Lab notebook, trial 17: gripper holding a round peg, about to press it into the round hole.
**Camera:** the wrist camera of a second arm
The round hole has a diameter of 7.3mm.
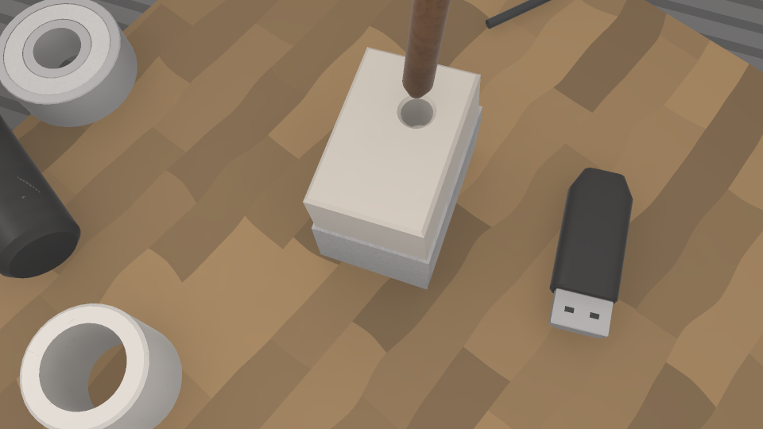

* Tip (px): [416, 91]
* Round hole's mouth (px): [416, 111]
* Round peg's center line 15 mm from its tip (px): [422, 53]
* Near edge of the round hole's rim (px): [418, 125]
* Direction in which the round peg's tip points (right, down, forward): [-0.04, 0.35, 0.94]
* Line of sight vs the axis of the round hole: 30.0°
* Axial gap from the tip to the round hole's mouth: 2 mm
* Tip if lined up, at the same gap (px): [416, 105]

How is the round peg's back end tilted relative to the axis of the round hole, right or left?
Right

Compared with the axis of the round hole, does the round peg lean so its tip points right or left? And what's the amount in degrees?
7.6° left

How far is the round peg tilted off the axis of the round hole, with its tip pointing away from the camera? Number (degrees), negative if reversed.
+1.7

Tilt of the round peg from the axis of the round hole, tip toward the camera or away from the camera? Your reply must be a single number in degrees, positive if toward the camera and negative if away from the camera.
-1.7

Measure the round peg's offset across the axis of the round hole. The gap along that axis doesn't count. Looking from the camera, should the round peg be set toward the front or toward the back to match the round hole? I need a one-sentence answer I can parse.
It should be set toward the front.

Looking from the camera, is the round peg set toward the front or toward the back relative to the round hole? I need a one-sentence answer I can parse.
It is set toward the back.
